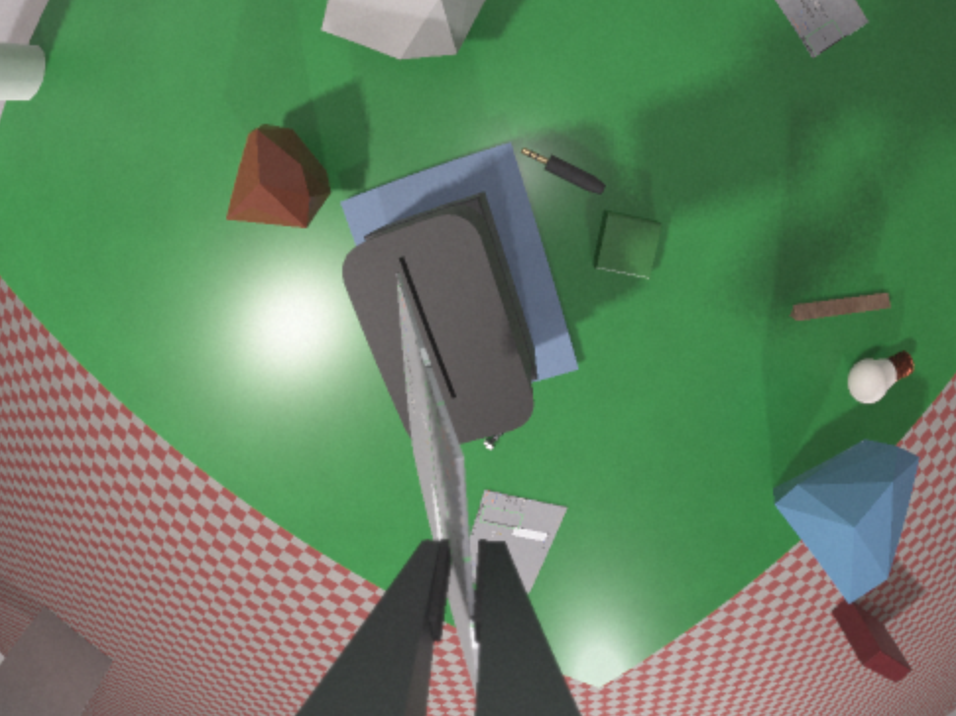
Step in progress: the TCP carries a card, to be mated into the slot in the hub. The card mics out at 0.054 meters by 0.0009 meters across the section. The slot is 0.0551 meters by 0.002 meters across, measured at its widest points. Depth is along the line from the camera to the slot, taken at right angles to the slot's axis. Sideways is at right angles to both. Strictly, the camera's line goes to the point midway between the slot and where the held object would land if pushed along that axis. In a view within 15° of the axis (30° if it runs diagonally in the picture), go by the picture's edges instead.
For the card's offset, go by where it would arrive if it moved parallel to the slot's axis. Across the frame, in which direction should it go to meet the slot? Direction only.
right

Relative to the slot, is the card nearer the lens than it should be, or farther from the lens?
Nearer

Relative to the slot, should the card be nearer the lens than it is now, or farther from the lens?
Farther

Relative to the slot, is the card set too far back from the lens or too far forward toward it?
Too far forward toward the lens, 2.3 mm.

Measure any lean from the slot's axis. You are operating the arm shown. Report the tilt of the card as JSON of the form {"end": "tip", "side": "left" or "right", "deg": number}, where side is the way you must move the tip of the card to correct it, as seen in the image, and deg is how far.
{"end": "tip", "side": "right", "deg": 15}

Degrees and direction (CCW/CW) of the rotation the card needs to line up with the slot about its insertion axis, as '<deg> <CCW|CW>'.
17 CCW
